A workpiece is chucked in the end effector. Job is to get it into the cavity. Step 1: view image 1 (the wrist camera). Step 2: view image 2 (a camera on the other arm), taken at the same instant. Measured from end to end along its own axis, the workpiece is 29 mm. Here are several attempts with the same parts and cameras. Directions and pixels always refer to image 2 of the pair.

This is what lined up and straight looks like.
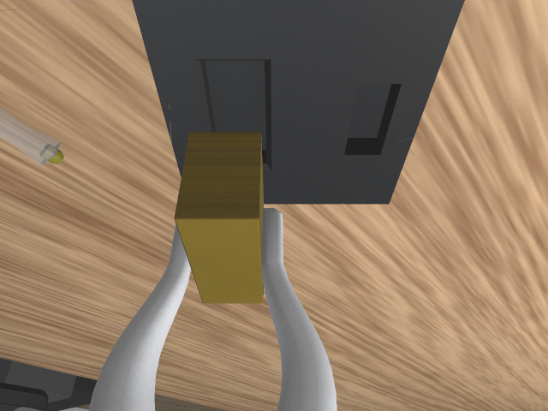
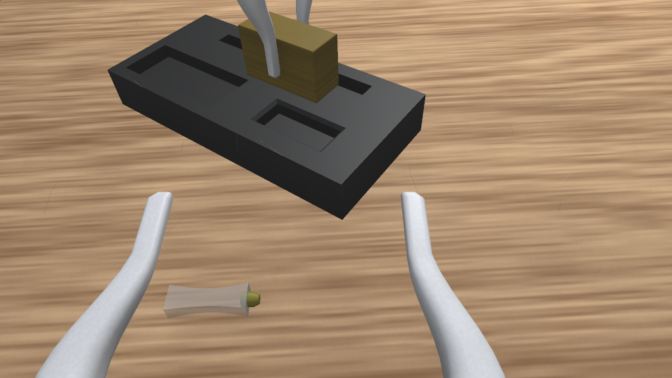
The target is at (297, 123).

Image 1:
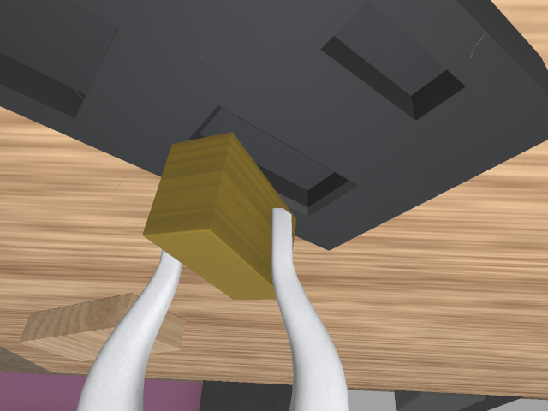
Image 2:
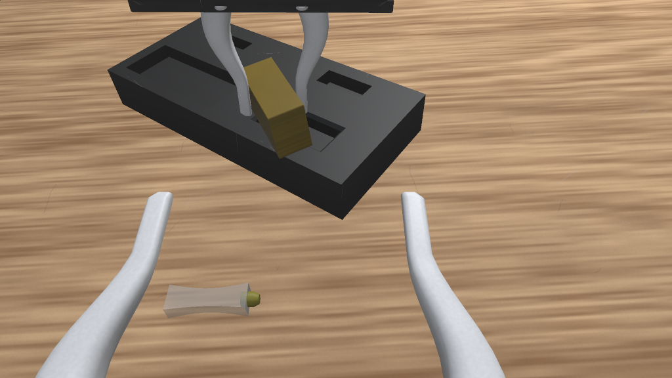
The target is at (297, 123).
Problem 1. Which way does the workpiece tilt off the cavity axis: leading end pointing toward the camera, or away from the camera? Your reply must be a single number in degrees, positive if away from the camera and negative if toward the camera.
3

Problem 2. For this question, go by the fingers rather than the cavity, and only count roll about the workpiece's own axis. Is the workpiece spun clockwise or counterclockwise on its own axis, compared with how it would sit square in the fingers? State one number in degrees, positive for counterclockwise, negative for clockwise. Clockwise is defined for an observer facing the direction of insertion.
24

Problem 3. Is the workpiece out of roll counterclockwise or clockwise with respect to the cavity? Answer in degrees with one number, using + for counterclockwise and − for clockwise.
-30

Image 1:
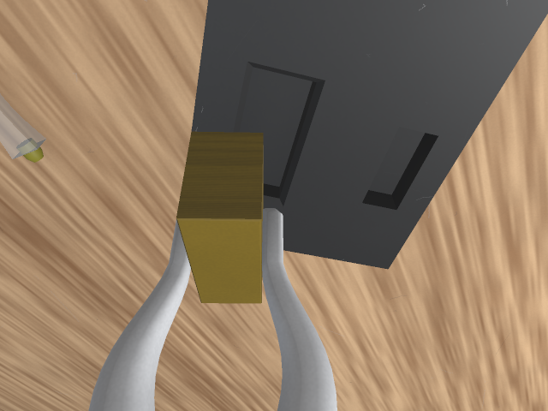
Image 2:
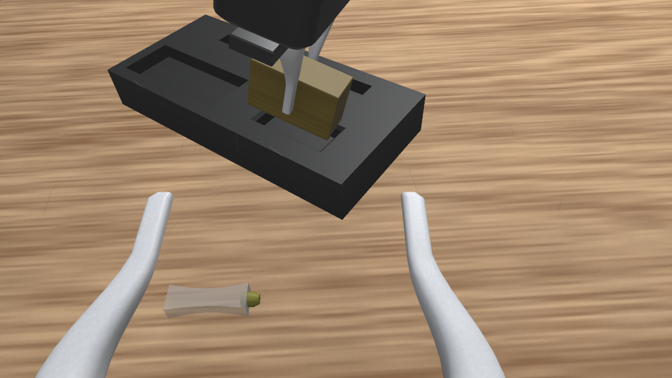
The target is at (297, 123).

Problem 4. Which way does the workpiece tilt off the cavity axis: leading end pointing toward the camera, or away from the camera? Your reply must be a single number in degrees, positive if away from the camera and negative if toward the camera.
6

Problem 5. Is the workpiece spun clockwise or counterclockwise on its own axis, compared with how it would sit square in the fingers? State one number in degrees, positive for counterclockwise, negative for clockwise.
-1

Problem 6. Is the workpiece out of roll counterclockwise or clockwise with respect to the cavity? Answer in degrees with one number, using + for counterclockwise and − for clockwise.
12

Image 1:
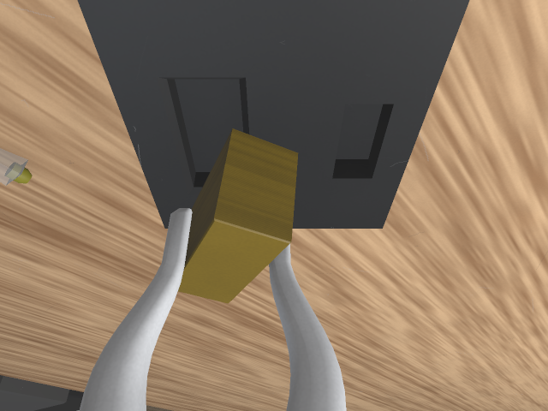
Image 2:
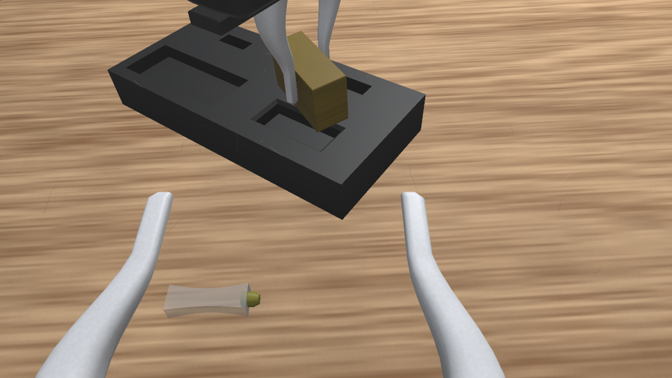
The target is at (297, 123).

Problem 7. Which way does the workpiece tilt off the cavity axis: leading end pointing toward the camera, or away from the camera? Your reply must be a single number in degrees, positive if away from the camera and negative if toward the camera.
5

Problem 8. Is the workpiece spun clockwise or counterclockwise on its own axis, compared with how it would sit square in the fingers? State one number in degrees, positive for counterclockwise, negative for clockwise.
-24

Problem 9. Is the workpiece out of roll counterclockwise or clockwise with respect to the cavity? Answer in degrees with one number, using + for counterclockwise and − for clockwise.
-24

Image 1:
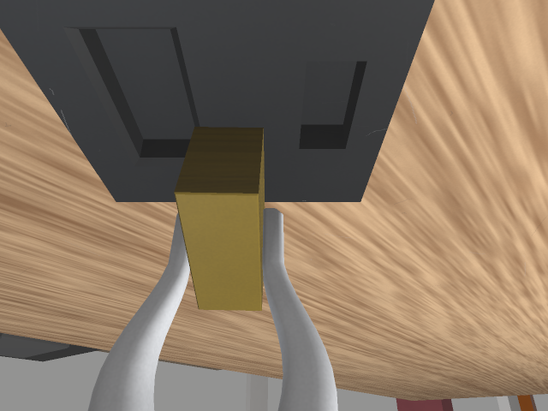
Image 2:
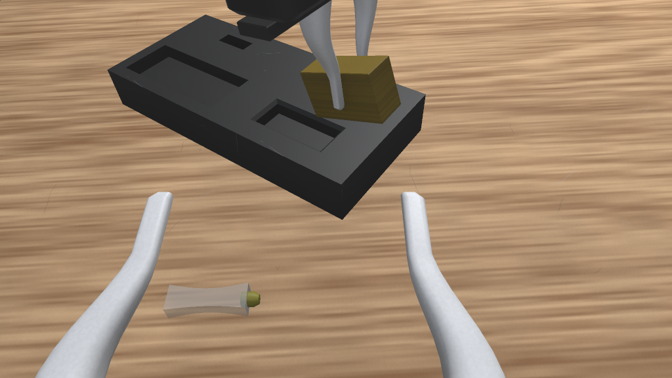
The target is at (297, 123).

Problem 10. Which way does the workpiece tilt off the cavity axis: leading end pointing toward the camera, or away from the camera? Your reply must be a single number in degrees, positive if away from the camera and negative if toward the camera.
-11

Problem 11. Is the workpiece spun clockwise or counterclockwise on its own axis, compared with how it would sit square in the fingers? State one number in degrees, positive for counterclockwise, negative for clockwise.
0

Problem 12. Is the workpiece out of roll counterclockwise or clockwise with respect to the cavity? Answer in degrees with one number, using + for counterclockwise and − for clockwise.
0

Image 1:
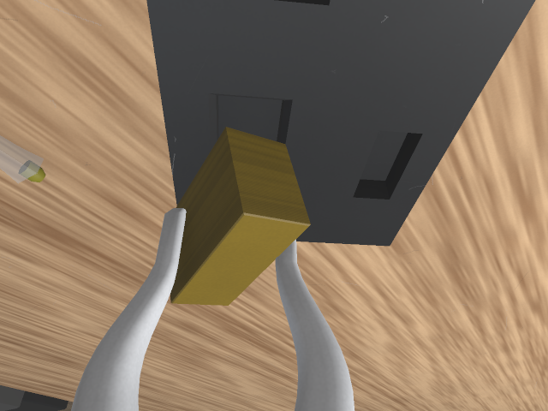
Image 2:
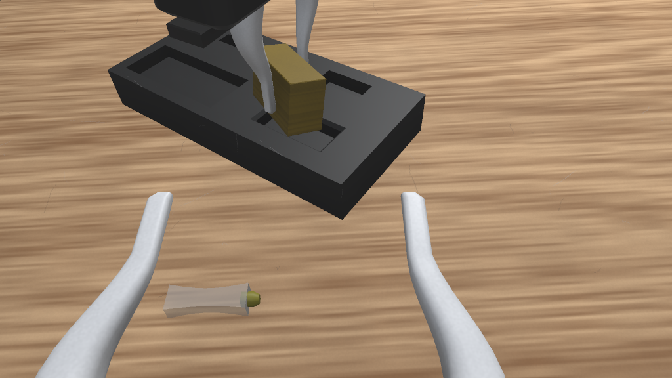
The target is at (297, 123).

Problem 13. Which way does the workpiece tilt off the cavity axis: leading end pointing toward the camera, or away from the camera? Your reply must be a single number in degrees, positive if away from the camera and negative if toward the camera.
-8

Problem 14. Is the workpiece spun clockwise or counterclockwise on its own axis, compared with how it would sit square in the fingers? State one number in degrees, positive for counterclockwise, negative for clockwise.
-31

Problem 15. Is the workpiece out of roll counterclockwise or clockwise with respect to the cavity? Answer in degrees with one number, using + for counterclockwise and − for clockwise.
-26
